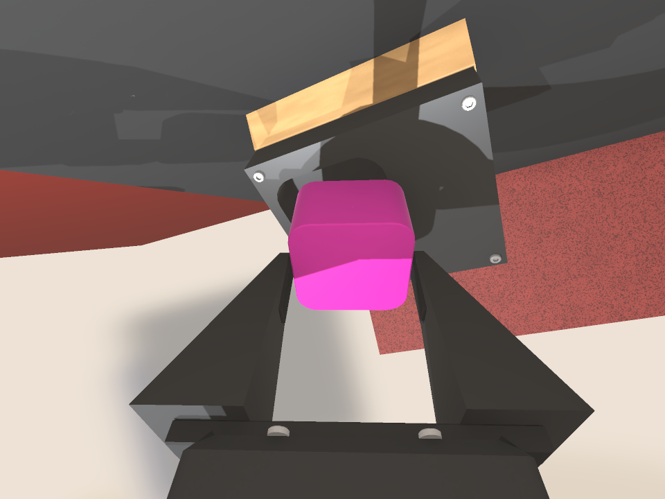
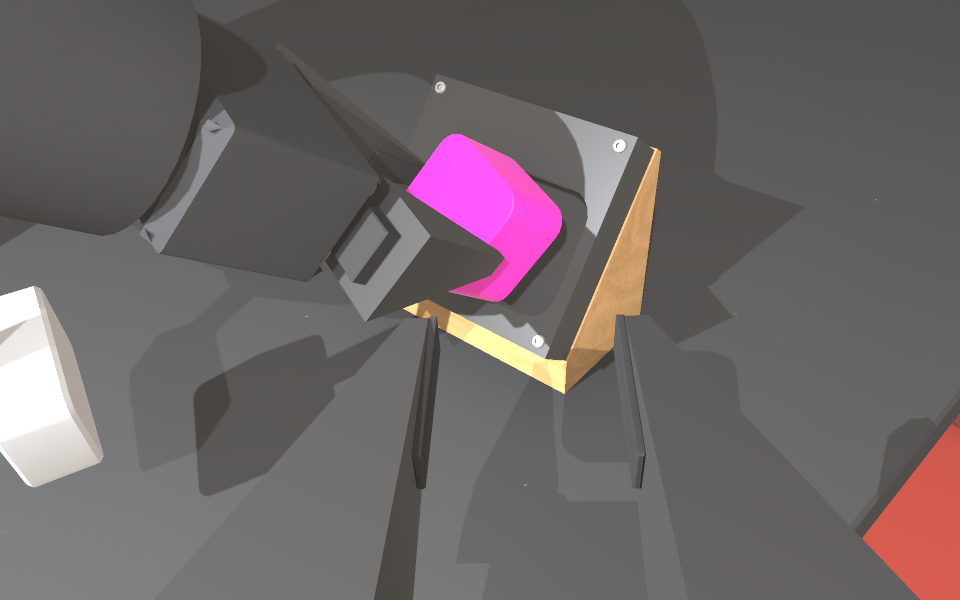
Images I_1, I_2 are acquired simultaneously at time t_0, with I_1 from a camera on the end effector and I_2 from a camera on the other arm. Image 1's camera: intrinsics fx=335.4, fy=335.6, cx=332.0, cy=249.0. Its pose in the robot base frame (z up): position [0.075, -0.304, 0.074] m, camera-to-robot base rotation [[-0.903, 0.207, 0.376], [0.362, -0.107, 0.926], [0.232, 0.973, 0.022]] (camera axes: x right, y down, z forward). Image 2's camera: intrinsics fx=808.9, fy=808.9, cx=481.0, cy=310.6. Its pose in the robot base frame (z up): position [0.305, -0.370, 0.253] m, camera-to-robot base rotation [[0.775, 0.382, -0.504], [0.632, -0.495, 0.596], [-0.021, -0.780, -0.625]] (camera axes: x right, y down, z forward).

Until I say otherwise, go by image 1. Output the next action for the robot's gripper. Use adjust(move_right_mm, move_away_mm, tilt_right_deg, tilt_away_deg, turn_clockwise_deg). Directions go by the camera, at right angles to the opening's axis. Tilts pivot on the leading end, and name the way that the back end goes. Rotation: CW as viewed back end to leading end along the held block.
adjust(-5.0, 1.0, -6, 4, -21)
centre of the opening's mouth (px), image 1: (342, 216)
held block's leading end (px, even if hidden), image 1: (350, 224)
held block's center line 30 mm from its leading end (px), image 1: (351, 266)
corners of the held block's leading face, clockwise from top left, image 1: (296, 182), (404, 179), (396, 260), (306, 261)
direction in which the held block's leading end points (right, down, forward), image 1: [0.03, -0.64, 0.77]
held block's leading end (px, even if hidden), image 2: (499, 228)
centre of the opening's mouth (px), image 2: (515, 239)
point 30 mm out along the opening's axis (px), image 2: (478, 226)
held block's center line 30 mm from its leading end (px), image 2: (454, 213)
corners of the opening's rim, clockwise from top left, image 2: (488, 157), (597, 197), (543, 326), (441, 276)
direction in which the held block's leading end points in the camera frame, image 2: [0.61, 0.12, 0.78]
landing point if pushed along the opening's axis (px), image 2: (507, 231)
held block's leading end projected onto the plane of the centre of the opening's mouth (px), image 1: (352, 216)

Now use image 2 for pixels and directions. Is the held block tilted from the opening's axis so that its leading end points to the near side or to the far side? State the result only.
near side
